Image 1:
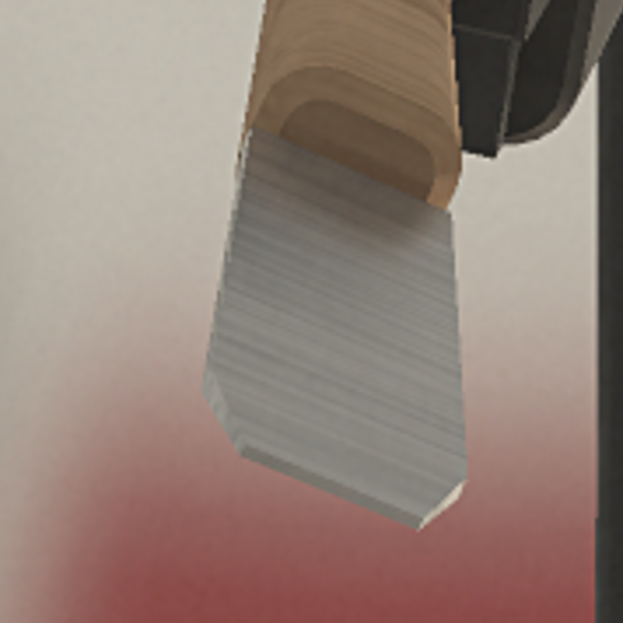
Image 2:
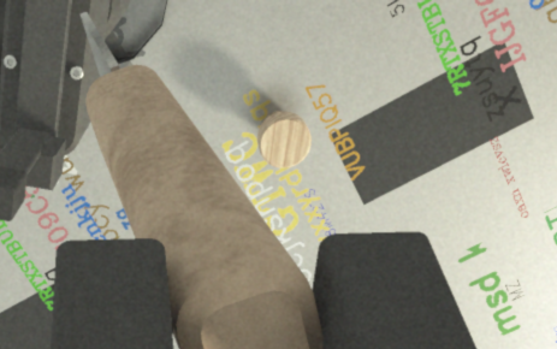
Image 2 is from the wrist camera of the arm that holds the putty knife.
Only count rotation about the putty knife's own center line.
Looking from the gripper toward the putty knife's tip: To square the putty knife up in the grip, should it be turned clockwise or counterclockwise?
clockwise

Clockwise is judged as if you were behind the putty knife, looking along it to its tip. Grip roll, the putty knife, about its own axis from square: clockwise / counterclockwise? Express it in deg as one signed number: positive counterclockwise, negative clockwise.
16

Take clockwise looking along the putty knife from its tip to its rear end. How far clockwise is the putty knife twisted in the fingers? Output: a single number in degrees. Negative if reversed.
16

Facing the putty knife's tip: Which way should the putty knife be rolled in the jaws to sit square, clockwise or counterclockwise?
counterclockwise
